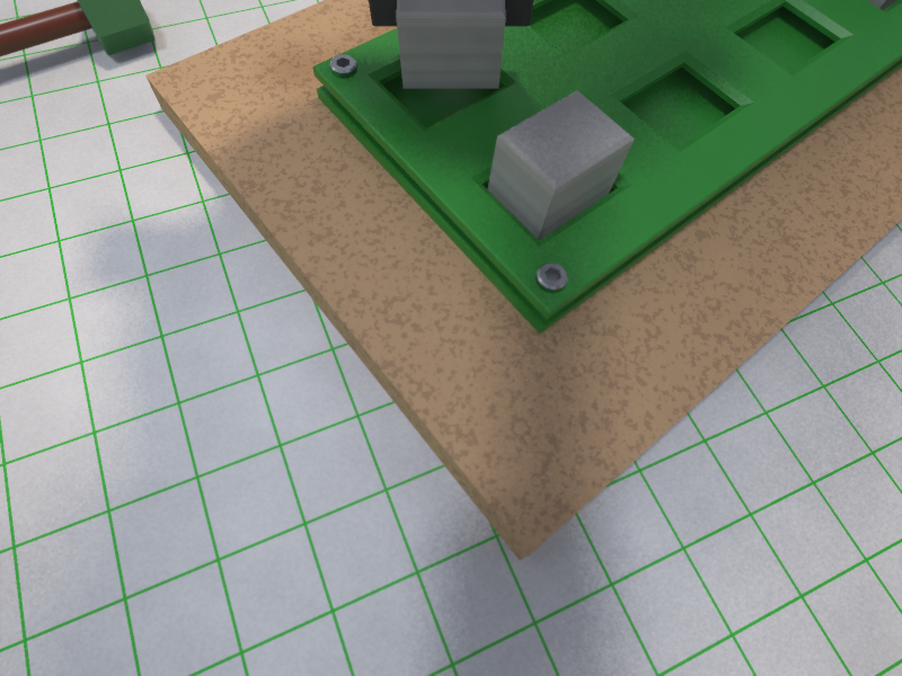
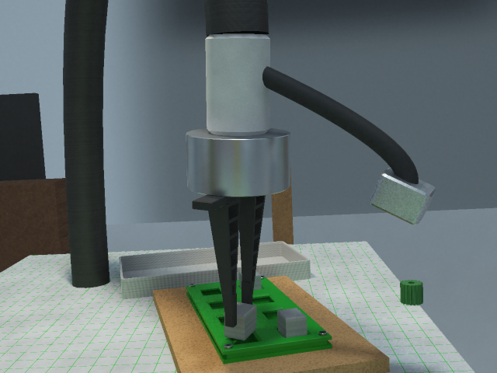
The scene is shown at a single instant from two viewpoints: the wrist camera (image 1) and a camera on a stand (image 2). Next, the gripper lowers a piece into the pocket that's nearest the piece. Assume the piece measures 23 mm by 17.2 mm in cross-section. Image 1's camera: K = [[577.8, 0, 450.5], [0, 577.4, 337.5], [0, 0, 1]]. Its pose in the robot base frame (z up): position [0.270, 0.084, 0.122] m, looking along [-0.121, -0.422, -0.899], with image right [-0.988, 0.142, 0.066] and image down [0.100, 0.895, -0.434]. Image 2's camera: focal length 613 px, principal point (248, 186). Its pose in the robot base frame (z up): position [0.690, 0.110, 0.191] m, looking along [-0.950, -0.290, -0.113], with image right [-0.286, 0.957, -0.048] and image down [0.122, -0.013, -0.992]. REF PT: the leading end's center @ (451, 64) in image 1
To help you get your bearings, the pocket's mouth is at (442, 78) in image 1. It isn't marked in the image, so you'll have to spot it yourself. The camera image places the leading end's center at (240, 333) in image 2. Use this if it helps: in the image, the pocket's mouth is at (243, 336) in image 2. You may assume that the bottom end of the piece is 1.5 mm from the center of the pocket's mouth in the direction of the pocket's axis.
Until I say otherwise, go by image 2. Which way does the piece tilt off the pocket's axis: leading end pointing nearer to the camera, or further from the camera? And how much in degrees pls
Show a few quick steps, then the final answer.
If it were straight, the piece would be seen about 70° from end-on
It's seen about 65° from end-on
Its back end leans 70 - 65 = 5° nearer to the camera, so its leading end points further from the camera
Answer: further, 5 deg
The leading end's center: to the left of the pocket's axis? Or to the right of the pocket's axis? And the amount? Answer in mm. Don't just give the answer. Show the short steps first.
Leading end at (240, 333), pocket at (243, 336)
Gap along the axis ≈ 1.5 mm
Pushed straight in, it lands at (240, 335)
Its miss has a component of 2.9 px to the left
Scale that way ≈ 1.27 px/mm
Offset = 2.9 / 1.27 = 2.3 mm
Answer: left, 2.3 mm
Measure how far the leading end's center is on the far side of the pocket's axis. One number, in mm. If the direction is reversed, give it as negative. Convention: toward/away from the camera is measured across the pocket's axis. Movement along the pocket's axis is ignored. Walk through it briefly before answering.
Image 2: leading end at (240, 333), pocket at (243, 336)
Image 1: leading end at (451, 64), pocket at (442, 78)
Let g be the gap along the axis, d the offset away from image 2's camera, and s the offset to the right in image 2
s ≈ -2.2 mm
In image 2 it looks 2.5 mm out along the axis: 0.94 g + 0.34 d = 2.5
In image 1 it looks 1.8 mm across the axis (right is positive): 0.88 d + 0.48 s = 1.8
Solving: g = 1.5 mm, d = 3.2 mm
Answer: 3.2
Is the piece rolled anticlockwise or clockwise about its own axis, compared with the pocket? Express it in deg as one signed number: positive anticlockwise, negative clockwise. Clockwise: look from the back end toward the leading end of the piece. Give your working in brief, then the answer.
Across its leading end, its midline runs from (232, 331) to (249, 335)
Matched to the pocket, that would run from (231, 334) to (250, 332)
So it's rolled about 39° clockwise
Answer: -39
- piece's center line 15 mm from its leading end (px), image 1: (451, 10)
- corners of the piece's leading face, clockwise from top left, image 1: (409, 40), (492, 40), (494, 88), (407, 88)
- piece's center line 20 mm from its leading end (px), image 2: (240, 309)
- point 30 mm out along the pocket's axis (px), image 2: (241, 299)
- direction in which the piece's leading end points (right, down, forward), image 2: [0.00, 0.98, 0.21]
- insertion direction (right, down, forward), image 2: [0.05, 0.99, 0.11]
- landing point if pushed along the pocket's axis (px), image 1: (450, 69)
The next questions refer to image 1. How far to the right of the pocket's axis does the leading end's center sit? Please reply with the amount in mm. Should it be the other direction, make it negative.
1.8
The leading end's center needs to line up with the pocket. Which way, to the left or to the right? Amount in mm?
left, 1.8 mm
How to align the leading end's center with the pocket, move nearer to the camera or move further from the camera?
nearer
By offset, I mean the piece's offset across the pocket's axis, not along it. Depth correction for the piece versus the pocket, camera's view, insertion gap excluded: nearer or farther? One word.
nearer
